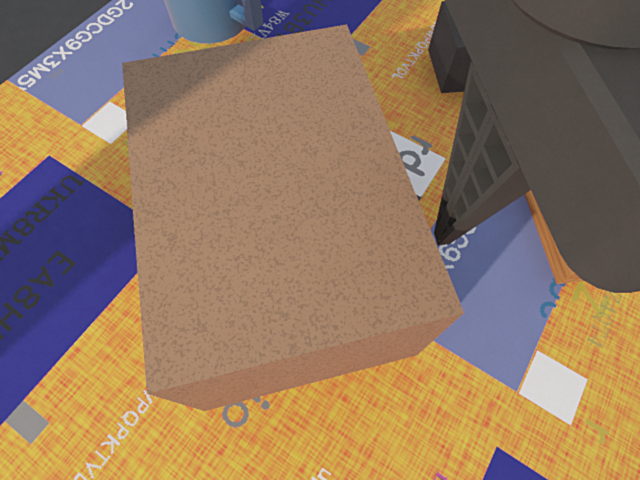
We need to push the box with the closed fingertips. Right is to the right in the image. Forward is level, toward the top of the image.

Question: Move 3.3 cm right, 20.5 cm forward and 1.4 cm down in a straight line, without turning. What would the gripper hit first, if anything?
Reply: The mallet
